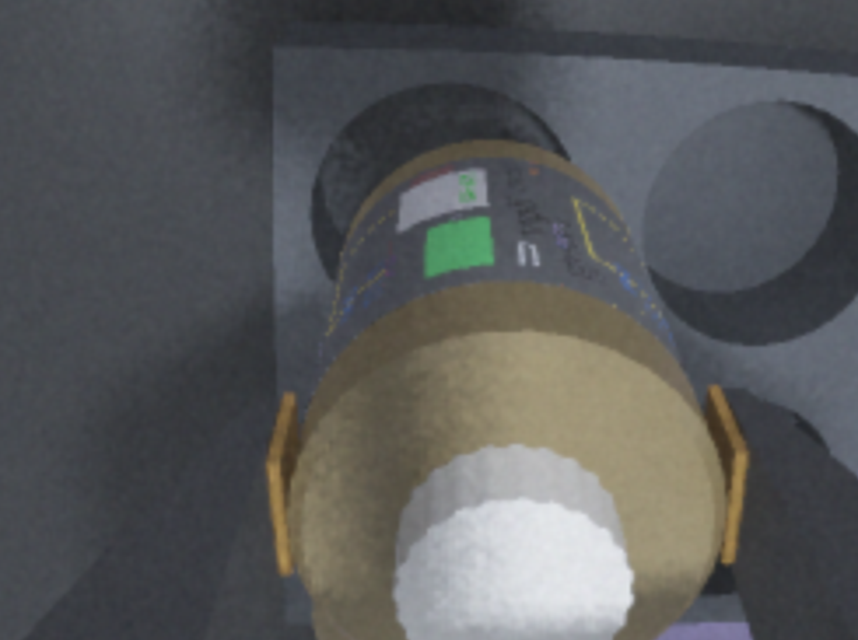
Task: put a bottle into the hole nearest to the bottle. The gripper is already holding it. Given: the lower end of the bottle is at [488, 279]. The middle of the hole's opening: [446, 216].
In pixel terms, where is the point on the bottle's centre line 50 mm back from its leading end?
[498, 403]

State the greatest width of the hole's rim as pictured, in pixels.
271 px

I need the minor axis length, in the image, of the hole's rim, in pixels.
255 px

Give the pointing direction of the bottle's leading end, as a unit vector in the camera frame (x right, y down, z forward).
[-0.03, -0.43, 0.90]

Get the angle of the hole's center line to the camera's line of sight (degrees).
18°

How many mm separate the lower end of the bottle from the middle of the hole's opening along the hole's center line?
Can't tell exactly from this far: probably 27 to 54 mm. A closer look would settle it.

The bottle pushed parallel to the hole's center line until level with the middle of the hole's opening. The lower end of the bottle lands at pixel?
[474, 211]

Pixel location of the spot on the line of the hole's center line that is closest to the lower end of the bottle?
[454, 284]

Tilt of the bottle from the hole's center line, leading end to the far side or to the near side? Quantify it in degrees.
Near side, 1°

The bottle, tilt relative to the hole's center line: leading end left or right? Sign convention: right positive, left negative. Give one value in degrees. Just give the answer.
2

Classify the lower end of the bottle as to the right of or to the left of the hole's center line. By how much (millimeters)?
Right, 6.5 mm

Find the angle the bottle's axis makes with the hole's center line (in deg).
3°
